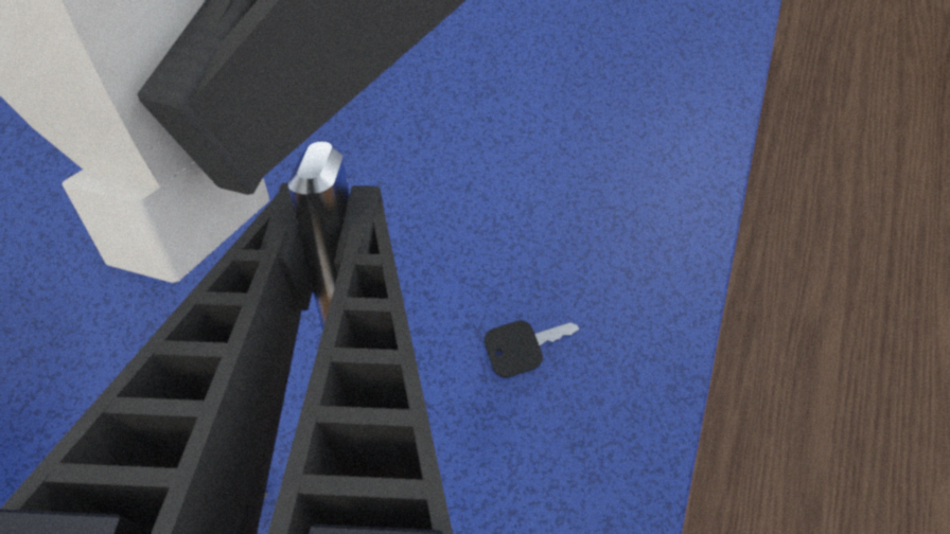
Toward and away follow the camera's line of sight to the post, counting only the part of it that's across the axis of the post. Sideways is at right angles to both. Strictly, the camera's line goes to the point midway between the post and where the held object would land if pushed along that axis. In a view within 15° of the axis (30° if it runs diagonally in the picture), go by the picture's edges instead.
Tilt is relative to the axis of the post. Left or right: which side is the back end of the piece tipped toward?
Left
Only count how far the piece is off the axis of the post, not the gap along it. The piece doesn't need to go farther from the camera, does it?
Yes, it does.
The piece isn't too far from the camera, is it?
No, it isn't.
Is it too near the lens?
Yes
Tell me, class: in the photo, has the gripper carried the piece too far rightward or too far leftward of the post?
It has carried it too far leftward.
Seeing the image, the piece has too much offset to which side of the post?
The left
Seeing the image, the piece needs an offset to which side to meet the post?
The right
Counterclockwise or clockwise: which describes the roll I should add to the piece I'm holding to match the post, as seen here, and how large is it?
Counterclockwise, 20°.
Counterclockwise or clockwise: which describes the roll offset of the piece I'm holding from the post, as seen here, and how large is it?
Clockwise, 20°.
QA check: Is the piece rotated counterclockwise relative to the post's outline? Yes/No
No
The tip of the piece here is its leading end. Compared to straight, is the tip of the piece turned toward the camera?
Yes
